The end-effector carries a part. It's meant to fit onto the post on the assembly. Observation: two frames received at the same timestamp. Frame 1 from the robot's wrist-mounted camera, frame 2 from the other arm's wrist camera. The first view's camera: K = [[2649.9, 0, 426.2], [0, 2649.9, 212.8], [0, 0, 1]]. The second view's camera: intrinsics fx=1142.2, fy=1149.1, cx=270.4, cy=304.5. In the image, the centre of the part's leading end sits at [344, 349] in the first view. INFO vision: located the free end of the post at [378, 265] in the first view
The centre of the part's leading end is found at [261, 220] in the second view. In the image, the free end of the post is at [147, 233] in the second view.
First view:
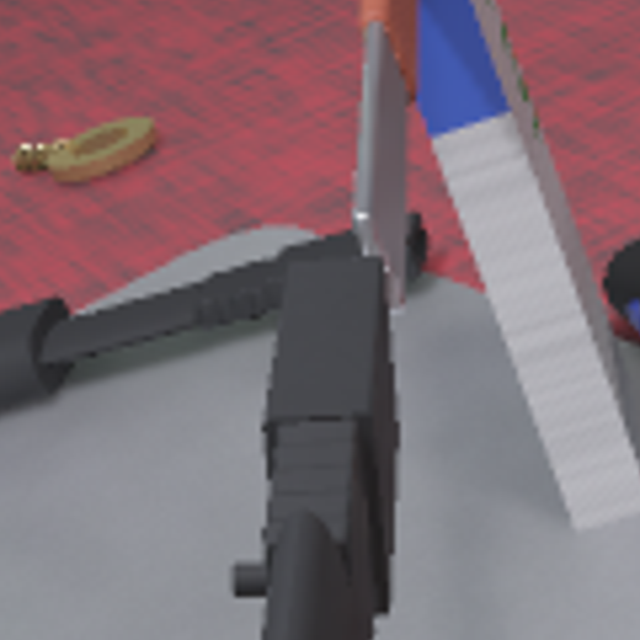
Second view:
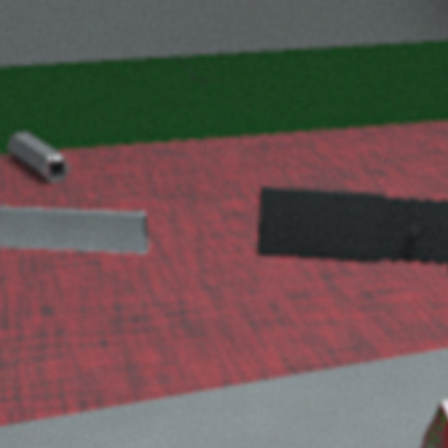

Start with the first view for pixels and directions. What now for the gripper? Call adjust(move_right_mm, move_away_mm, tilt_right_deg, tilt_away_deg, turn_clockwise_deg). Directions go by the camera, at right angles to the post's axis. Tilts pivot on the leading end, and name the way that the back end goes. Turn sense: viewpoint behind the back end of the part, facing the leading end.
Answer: adjust(1.8, 2.8, 1, -1, -15)
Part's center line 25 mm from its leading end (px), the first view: [322, 567]
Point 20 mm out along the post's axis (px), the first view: [372, 394]
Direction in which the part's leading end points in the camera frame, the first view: [0.01, -0.37, 0.93]
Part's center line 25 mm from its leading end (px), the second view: [409, 229]
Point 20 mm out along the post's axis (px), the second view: [260, 238]
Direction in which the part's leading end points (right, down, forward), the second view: [-0.98, -0.07, 0.18]
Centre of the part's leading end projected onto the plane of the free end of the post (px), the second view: [145, 216]
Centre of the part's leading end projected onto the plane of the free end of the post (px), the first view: [353, 223]
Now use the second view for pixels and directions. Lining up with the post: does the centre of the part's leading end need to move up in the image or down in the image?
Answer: Down
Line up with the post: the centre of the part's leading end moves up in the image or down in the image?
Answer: Down
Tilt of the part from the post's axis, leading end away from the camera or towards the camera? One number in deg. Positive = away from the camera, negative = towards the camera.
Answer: +1
